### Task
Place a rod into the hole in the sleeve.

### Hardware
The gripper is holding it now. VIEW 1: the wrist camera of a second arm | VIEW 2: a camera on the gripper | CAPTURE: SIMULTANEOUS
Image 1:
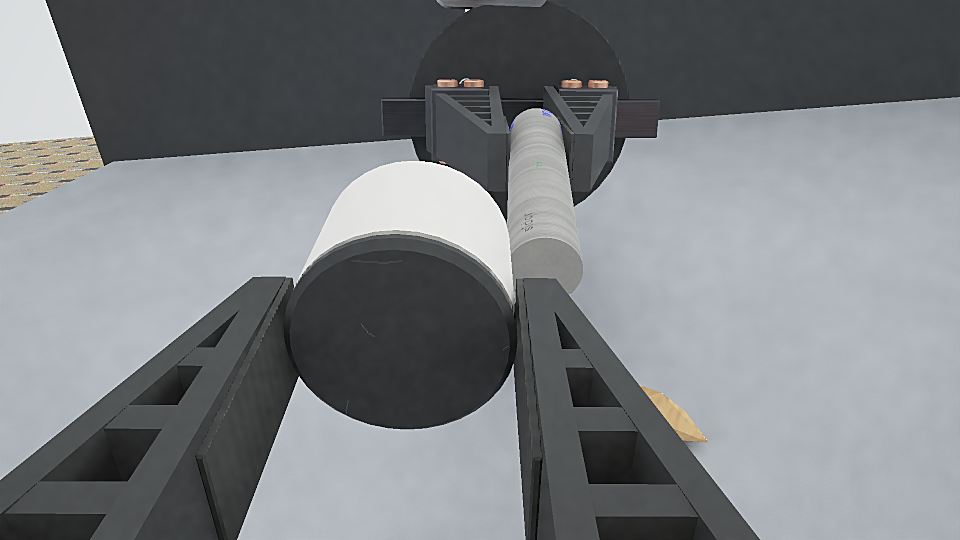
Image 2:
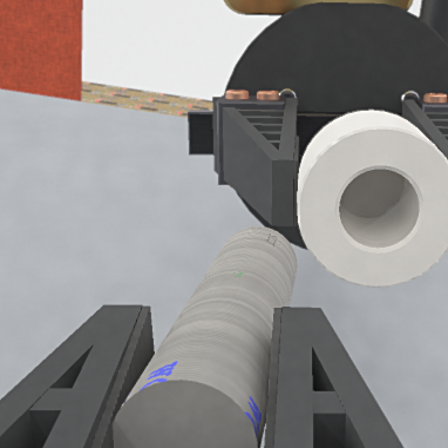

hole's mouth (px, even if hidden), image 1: (418, 247)
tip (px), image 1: (544, 271)
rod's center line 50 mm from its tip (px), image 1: (536, 150)
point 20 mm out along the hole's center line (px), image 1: (427, 193)
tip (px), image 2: (258, 264)
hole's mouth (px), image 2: (379, 210)
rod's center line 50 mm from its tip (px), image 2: (204, 396)
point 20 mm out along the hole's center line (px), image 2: (393, 244)
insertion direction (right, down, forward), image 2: [-0.01, -0.32, 0.95]
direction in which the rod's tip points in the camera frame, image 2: [0.03, -0.26, 0.96]
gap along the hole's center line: 6.4 mm
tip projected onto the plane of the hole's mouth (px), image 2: (260, 253)
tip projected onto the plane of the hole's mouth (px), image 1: (547, 292)

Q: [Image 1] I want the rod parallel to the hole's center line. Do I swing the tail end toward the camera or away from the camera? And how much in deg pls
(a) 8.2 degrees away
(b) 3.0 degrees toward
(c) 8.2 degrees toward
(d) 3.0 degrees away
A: d

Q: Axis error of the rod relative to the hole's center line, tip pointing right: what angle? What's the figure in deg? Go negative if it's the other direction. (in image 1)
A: -2.7

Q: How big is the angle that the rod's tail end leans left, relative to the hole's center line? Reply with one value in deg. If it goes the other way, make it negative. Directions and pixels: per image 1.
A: -2.7

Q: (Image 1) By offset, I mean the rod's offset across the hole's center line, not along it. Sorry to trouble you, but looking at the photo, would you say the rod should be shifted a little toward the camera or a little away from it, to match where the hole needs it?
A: toward

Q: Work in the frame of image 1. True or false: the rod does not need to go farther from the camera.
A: True

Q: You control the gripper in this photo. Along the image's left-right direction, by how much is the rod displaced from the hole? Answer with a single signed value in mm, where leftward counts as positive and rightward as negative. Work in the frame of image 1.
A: -19.3 mm

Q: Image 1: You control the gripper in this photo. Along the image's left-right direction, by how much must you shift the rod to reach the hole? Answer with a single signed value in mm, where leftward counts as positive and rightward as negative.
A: +19.3 mm

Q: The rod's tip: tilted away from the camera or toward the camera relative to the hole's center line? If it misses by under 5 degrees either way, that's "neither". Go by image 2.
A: neither

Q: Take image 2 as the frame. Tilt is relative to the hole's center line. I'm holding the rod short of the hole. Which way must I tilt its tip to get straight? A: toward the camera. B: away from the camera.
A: A
